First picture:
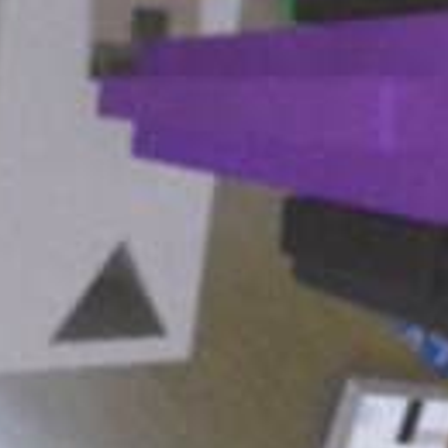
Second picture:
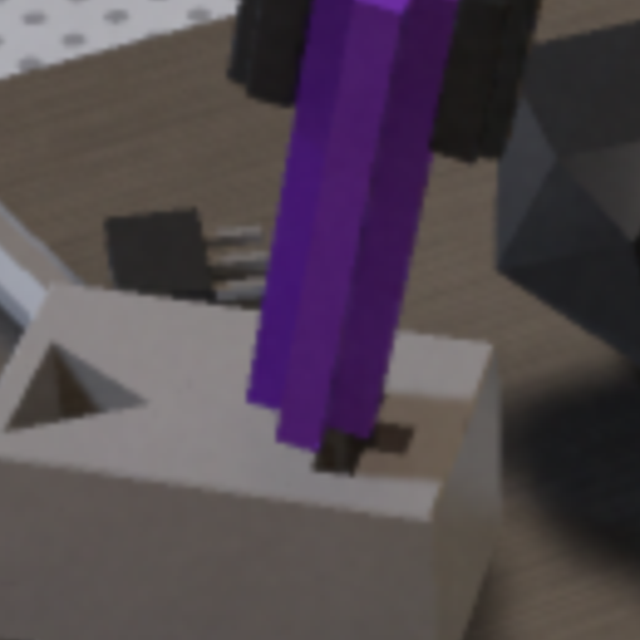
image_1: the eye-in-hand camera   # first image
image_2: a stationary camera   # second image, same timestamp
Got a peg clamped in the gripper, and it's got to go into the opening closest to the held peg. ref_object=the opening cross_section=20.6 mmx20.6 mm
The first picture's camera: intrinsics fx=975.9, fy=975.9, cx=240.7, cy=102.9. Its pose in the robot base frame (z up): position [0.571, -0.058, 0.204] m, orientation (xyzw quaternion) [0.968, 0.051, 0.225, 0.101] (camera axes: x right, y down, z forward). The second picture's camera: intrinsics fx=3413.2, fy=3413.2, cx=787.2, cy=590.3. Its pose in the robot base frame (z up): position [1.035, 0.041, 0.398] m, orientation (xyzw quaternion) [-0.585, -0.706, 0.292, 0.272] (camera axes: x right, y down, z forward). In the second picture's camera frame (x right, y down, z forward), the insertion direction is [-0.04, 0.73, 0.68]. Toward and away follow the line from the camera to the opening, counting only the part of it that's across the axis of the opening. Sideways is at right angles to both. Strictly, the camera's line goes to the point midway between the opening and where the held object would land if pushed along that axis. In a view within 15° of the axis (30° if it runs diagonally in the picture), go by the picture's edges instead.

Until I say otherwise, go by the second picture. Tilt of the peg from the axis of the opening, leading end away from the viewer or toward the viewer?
away
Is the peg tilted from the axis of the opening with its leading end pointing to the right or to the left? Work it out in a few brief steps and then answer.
Leading end at (312, 406)
50 mm back along its center line: (359, 163)
If it were straight, that would be at (295, 149)
The difference has a component of 63.2 px to the right
At about 6.76 px/mm, that's 63.2 / 6.76 = 9.3 mm
Its rear end leans asin(9.3 / 50) = 11° that way, so its leading end points to the left
Answer: left
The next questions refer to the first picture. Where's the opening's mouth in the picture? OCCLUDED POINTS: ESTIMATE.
(145, 64)
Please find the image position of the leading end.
(152, 100)
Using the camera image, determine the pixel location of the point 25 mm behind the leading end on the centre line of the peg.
(210, 103)
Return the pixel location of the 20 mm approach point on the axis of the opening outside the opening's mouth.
(187, 87)
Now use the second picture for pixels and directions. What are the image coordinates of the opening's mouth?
(348, 432)
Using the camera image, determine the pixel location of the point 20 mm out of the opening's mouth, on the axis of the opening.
(342, 334)
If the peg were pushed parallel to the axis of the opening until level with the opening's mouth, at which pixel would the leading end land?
(314, 428)
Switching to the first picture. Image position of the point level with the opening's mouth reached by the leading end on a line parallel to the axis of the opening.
(143, 94)
